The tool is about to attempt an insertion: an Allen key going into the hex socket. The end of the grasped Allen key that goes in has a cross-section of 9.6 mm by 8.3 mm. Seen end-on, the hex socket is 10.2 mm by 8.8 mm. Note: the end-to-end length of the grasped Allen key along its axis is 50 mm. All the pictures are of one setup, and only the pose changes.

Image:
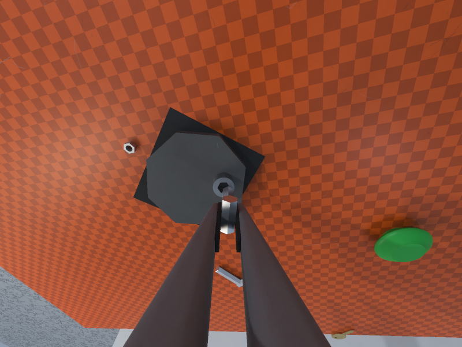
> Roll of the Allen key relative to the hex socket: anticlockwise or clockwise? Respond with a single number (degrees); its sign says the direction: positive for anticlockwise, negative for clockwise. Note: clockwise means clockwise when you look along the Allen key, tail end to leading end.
22.9
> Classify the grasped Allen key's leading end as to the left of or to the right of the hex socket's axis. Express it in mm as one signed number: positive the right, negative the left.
3.2
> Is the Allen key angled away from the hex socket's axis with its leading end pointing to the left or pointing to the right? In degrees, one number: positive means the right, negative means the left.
2.1
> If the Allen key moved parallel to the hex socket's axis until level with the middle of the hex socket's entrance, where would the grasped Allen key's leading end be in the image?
[227, 191]

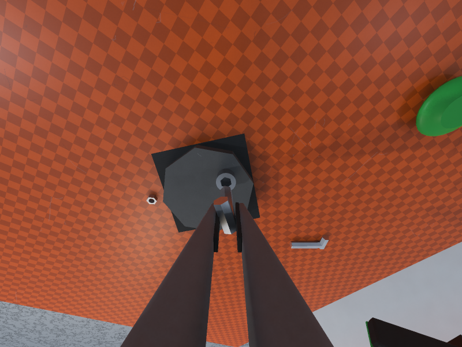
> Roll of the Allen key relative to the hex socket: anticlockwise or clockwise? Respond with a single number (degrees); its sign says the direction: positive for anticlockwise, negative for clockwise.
4.8
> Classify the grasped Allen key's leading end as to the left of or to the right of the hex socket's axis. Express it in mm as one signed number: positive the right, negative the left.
0.3
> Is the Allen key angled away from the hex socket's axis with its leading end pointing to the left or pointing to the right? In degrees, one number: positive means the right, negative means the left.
-2.6
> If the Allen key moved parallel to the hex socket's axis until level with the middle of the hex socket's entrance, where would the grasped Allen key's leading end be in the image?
[226, 184]

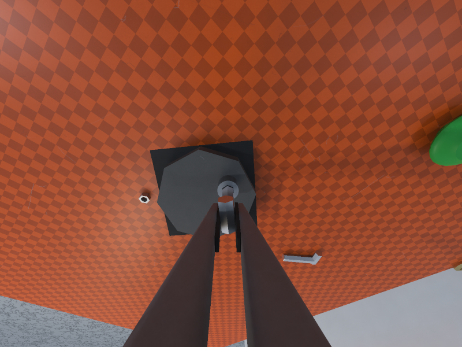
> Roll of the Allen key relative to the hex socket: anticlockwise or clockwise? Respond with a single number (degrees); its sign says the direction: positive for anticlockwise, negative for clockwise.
0.0
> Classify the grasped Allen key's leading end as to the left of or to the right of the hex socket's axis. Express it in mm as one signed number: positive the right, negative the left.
0.0
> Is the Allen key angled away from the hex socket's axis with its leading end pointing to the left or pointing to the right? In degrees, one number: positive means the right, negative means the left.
0.0
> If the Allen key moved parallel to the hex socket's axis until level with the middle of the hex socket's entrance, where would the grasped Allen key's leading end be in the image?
[228, 190]

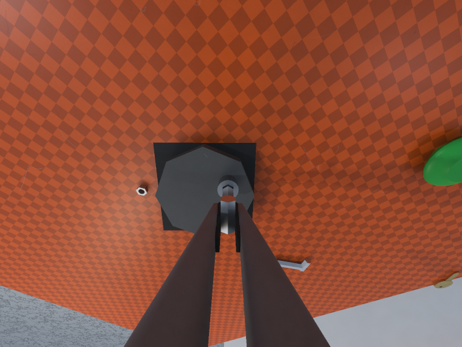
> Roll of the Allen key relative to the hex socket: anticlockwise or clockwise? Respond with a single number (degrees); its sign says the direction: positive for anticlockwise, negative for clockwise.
0.0
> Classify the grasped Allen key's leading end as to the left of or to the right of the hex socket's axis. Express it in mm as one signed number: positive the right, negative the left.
0.0
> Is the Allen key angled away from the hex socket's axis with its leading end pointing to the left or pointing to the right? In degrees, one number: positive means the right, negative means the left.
0.0
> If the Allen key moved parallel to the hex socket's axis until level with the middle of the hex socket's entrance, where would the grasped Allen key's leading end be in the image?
[228, 190]

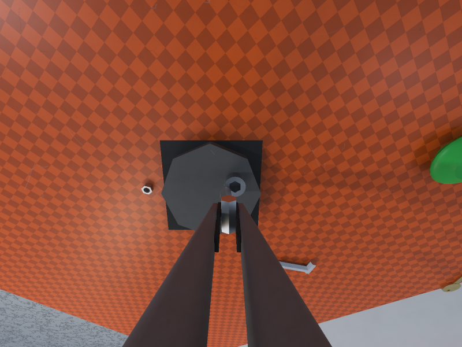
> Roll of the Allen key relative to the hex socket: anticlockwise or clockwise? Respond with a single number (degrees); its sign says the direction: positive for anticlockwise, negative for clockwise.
0.0
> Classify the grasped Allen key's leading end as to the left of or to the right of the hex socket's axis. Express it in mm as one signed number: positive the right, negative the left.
-7.9
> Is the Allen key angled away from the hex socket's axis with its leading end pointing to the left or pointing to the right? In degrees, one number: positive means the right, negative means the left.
-3.1
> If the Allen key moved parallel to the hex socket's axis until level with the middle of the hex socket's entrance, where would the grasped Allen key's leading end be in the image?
[225, 190]

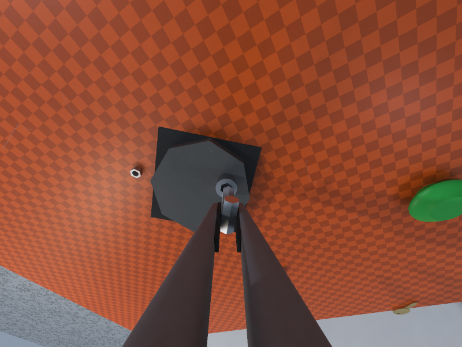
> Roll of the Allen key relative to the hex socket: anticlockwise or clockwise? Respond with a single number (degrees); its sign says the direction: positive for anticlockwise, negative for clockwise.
3.0
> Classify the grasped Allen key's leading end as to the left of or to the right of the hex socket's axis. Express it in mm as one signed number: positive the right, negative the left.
1.5
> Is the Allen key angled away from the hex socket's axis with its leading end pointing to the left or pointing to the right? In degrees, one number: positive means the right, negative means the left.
0.2
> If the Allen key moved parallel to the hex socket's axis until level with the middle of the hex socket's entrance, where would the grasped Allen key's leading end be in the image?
[228, 190]

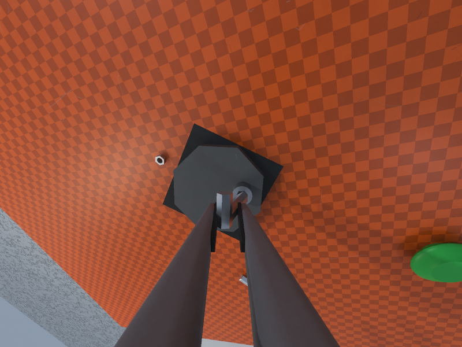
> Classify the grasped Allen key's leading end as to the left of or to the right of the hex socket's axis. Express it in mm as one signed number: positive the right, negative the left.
0.9
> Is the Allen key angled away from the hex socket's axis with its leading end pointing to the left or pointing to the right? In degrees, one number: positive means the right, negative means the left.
12.7
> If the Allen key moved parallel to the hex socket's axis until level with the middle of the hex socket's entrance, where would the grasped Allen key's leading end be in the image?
[243, 193]
